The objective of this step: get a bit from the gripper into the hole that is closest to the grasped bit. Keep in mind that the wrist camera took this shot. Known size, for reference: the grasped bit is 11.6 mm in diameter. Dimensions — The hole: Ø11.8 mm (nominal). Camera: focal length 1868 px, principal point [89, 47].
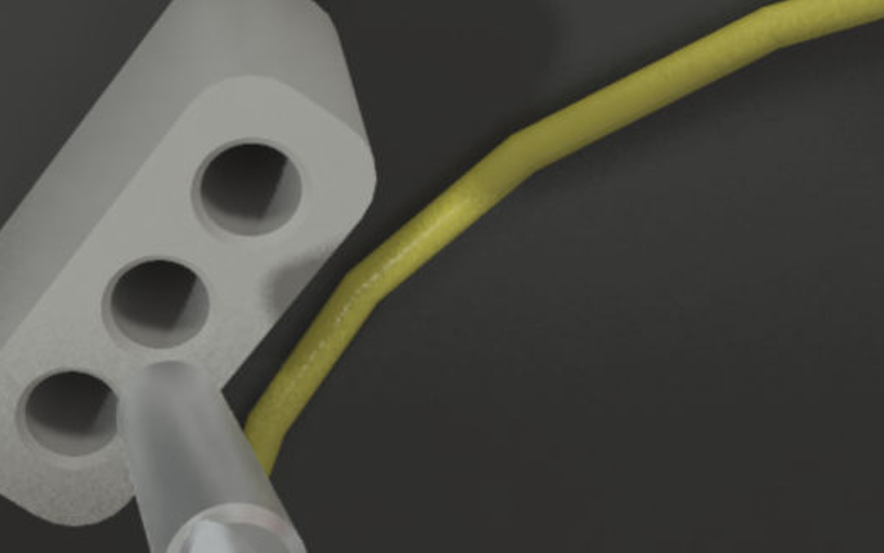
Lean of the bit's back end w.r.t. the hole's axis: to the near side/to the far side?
near side
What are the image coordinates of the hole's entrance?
[160, 309]
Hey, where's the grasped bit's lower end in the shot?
[169, 412]
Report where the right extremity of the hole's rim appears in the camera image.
[209, 308]
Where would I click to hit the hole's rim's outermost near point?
[159, 263]
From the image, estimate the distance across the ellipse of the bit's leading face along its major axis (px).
87
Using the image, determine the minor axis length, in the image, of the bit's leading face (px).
85
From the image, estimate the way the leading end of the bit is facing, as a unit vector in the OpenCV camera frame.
[-0.05, -0.04, 1.00]
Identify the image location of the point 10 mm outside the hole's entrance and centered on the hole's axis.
[160, 349]
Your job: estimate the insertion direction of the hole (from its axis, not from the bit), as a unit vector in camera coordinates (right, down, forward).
[0.03, -0.32, 0.95]
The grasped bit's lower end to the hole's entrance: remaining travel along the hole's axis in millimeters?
24.1 mm
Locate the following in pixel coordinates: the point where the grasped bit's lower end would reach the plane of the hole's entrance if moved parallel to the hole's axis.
[168, 308]
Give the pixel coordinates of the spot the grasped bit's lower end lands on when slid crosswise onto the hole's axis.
[160, 412]
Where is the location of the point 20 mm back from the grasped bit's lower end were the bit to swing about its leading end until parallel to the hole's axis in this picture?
[171, 518]
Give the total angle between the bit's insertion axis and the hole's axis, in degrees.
17
